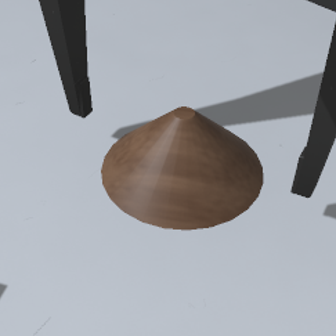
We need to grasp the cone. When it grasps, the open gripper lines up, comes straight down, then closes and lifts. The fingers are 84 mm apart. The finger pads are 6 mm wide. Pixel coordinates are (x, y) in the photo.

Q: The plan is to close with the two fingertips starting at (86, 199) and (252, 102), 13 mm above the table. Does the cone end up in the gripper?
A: No
